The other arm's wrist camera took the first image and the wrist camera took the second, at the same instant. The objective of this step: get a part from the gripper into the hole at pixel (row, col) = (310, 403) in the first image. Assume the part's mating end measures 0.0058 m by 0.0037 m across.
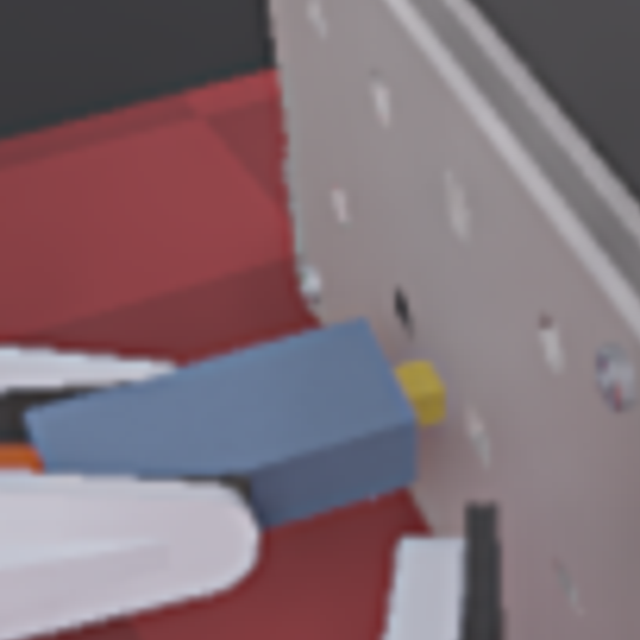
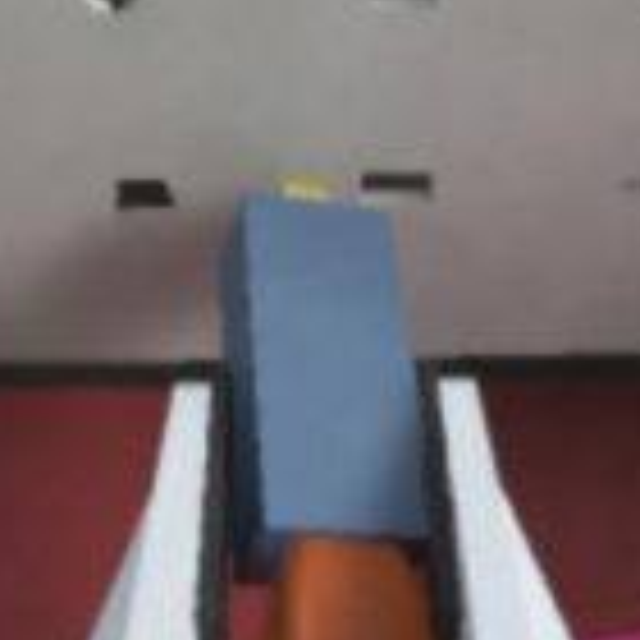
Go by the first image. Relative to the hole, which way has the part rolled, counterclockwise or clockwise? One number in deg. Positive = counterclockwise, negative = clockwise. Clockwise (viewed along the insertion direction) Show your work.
Across its tip, its midline runs from x=427, y=367 to x=446, y=403
Matched to the hole, that would run from x=427, y=373 to x=446, y=398
So it's rolled about 17° clockwise
So: -17
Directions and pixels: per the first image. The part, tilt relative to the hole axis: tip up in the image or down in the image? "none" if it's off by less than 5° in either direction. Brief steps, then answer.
Tip at x=437, y=385
30 mm back along its center line: x=142, y=472
If it were straight, that would be at x=137, y=460
The difference has a component of 13.0 px down in the image
At about 10.64 px/mm, that's 13.0 / 10.64 = 1.2 mm
Its back end leans asin(1.2 / 30) = 2° that way, so its tip points up in the image
So: none
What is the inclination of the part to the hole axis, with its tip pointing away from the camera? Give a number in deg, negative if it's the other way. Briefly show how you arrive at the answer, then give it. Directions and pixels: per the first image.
If it were straight, the part would be seen about 78° from end-on
It's seen about 75° from end-on
Its back end leans 78 - 75 = 3° closer to the camera, so its tip points farther from the camera
So: 3
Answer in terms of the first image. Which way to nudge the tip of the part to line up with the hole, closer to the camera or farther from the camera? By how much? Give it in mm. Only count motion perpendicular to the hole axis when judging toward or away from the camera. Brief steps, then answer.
The first image: tip at x=437, y=385, hole at x=403, y=310
The second image: tip at x=298, y=197, hole at x=143, y=193
Let g be the gap along the axis, d the offset away from the first image's camera, and s the offset downward in the first image
s ≈ 8.2 mm
In the first image it looks -1.5 mm out along the axis: 0.98 g + 0.2 d = -1.5
In the second image it looks 14.8 mm across the axis (right is positive): -0.72 d + 0.7 s = 14.8
Solving: g = 1.0 mm, d = -12.6 mm
So: 12.6 mm farther
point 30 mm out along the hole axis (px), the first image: x=119, y=378
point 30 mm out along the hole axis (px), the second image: x=116, y=457
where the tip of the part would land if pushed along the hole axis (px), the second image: x=298, y=189
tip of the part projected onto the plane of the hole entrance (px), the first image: x=447, y=382
